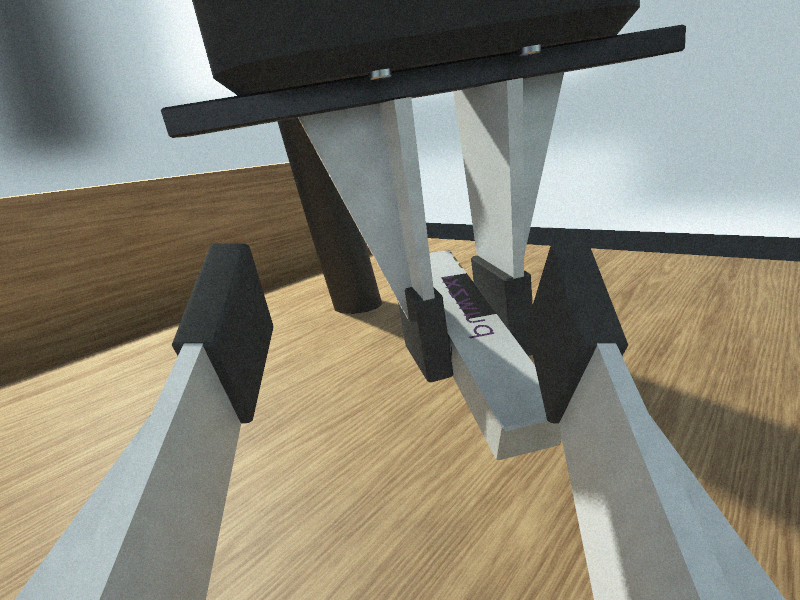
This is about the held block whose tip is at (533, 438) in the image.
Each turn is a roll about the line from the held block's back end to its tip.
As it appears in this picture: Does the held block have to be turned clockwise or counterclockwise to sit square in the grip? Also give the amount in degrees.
counterclockwise, 5 deg
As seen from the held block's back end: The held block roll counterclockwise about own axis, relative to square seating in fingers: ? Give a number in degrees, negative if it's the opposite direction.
5
